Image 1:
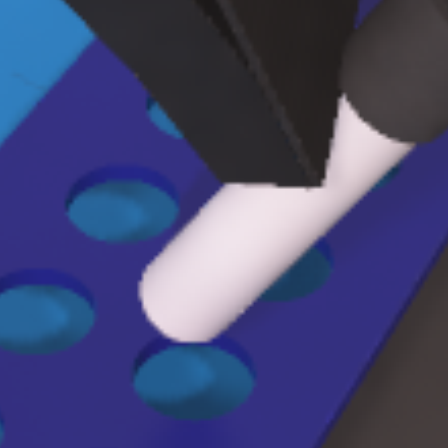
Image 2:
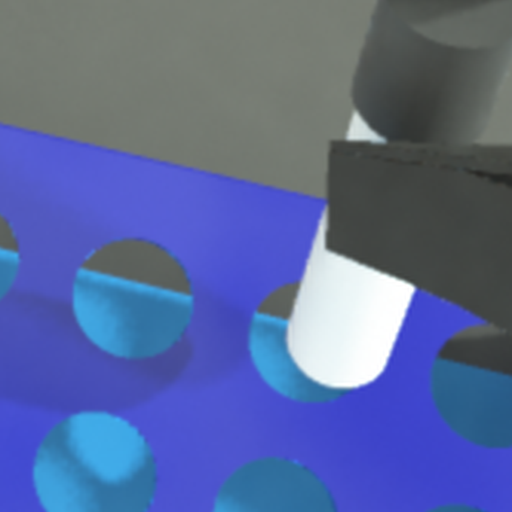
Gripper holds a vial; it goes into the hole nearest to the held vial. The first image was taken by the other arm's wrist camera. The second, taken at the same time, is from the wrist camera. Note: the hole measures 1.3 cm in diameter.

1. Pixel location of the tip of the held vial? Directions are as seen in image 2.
[334, 348]
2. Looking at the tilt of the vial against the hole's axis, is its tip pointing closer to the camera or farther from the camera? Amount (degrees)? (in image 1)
Farther, 12°
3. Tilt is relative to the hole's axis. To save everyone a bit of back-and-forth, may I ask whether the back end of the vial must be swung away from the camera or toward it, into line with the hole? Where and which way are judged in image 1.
Away
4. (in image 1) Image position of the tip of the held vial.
[180, 303]
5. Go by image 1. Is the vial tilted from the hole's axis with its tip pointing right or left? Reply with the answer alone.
Left
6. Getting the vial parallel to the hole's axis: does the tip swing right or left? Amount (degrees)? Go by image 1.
Right, 27°
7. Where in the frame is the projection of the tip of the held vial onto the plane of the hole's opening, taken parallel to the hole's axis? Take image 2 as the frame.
[319, 353]
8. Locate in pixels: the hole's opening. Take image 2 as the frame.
[311, 340]
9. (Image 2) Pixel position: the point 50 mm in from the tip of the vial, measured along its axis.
[441, 36]
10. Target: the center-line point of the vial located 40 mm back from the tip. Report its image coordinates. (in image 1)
[386, 94]
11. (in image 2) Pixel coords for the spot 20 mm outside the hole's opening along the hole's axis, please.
[338, 331]
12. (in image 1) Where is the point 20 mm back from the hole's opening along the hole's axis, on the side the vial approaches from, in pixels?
[196, 239]
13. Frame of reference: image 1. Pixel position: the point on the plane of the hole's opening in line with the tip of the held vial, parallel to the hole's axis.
[180, 376]
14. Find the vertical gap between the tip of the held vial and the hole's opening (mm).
11 mm
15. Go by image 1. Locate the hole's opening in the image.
[193, 373]
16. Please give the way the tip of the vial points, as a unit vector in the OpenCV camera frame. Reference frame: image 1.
[-0.42, 0.59, 0.69]
